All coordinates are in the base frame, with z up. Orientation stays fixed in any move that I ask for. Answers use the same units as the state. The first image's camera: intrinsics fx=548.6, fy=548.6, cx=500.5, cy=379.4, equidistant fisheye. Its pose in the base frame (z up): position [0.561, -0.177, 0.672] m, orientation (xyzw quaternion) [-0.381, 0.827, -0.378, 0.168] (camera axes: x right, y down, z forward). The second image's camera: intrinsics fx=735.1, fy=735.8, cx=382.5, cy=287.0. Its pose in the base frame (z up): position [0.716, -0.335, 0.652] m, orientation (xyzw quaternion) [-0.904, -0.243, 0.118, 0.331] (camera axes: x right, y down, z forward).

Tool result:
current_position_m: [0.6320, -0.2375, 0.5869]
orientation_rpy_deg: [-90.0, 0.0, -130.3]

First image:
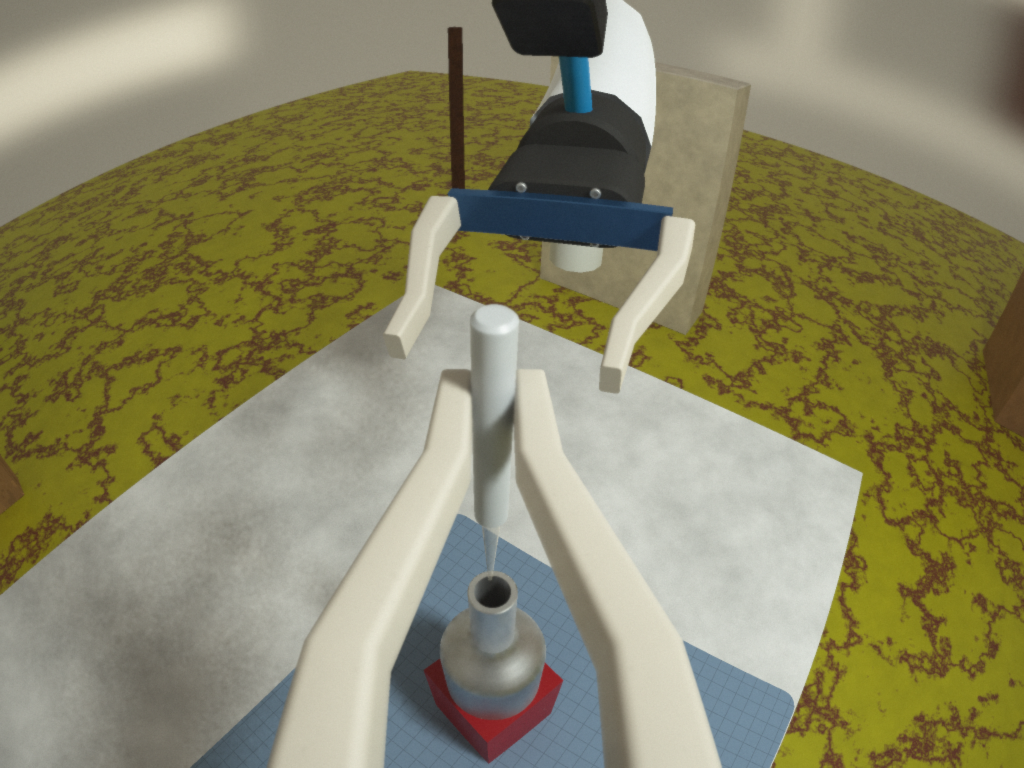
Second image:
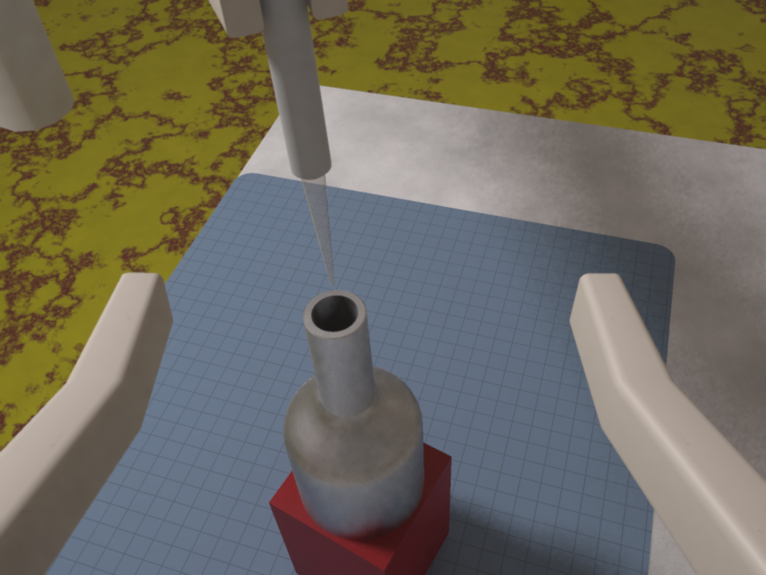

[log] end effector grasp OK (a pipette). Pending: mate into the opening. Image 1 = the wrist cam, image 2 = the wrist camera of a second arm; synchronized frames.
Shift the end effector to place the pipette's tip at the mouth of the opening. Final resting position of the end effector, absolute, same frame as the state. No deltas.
[0.6320, -0.2385, 0.5758]
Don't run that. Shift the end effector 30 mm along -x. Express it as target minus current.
[-0.0300, 0.0000, 0.0000]
